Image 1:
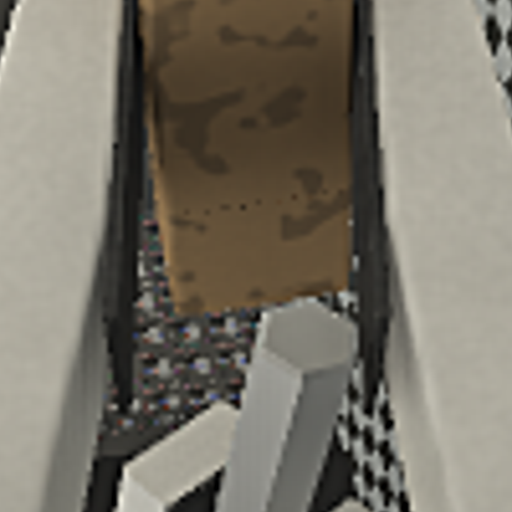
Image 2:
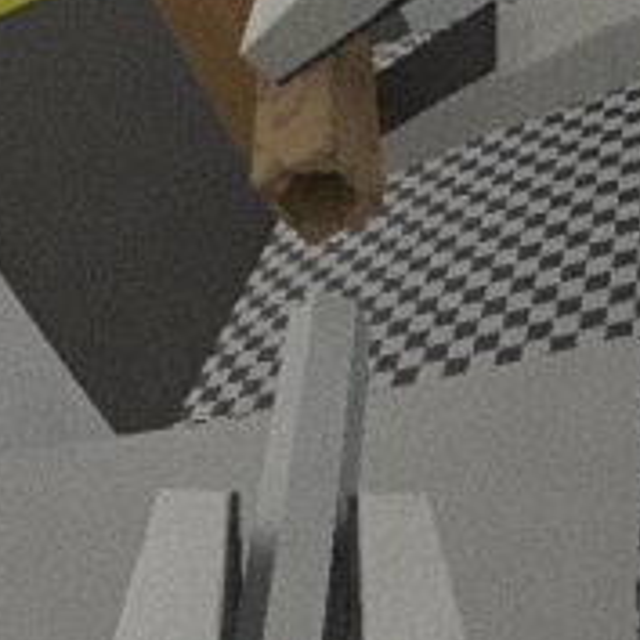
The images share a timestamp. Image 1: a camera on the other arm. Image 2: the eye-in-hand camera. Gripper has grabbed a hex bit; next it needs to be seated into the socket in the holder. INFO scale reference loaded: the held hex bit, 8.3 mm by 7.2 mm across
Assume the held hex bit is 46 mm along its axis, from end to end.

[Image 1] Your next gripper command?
Swing the hex bit's back end 9° to the right, pivoting on its leading end. Roll it 12° anticlockwise, as seen from its back end. Move the hex bit 3.9 mm to the left and 2.1 mm toward the viewer. Then push it straight in.
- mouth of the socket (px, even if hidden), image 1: (250, 250)
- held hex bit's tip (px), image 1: (308, 335)
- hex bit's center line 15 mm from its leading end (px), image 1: (279, 441)
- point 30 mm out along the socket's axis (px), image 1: (260, 470)
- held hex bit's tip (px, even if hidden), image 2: (330, 319)
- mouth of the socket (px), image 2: (318, 199)
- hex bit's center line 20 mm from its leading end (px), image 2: (311, 467)
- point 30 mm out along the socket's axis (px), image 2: (319, 428)
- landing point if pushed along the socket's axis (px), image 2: (329, 228)
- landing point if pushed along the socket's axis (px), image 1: (308, 225)

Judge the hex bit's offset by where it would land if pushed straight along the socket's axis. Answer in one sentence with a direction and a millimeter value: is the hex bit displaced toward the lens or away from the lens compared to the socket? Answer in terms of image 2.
It is displaced 4.3 mm away from the lens.

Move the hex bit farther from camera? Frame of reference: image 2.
No
